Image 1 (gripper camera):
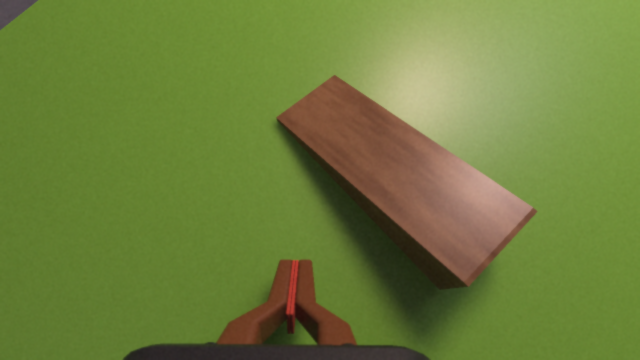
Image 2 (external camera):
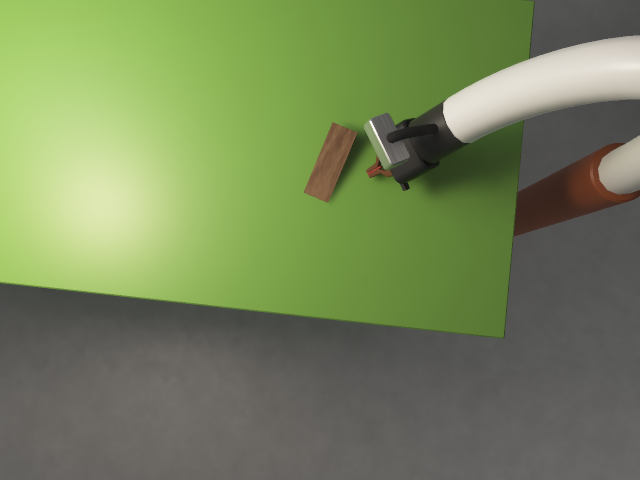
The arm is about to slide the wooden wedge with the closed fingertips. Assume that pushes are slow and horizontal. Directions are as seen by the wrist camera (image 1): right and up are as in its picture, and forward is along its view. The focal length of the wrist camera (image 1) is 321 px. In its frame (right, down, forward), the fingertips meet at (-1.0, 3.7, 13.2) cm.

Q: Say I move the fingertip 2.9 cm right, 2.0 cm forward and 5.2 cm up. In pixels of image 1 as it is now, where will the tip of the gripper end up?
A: (360, 146)

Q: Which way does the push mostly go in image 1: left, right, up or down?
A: up

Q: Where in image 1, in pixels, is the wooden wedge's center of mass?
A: (408, 185)

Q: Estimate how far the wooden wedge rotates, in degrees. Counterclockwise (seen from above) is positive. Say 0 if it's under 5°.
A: -15

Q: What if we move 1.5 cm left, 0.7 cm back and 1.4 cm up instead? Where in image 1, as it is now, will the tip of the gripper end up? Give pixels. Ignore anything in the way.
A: (255, 237)
